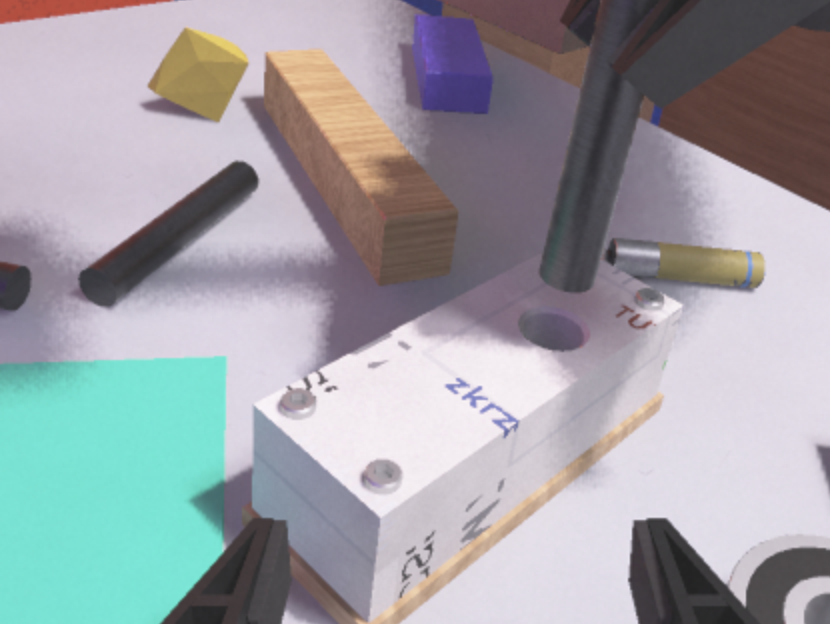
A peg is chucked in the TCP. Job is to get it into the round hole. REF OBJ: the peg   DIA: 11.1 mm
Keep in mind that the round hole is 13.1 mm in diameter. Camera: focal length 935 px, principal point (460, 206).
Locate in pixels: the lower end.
(566, 276)

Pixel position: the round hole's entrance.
(554, 328)

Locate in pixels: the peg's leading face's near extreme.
(563, 291)

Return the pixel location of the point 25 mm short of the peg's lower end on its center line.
(594, 163)

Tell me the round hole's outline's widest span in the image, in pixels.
63

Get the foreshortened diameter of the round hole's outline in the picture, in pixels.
37

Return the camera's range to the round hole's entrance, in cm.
19.6 cm

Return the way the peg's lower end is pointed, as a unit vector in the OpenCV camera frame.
[-0.15, 0.86, 0.49]

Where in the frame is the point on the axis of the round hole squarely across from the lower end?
(567, 263)

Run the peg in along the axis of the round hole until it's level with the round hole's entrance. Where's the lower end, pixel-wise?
(552, 341)

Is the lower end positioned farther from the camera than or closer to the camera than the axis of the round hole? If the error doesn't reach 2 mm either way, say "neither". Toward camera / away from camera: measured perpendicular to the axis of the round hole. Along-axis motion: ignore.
Closer

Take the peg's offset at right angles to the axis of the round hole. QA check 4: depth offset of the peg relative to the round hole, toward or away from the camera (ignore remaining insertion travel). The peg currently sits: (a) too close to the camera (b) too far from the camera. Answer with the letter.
a

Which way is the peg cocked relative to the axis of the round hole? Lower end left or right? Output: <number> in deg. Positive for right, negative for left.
-1
